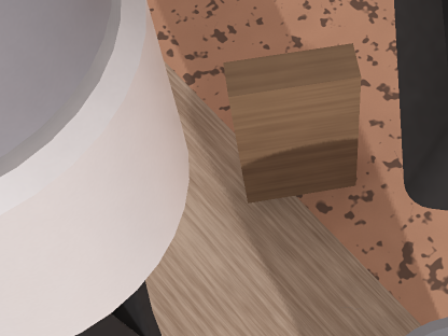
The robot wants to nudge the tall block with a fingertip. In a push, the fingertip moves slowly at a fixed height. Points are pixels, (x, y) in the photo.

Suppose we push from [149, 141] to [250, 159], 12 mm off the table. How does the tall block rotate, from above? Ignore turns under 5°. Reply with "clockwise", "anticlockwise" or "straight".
straight
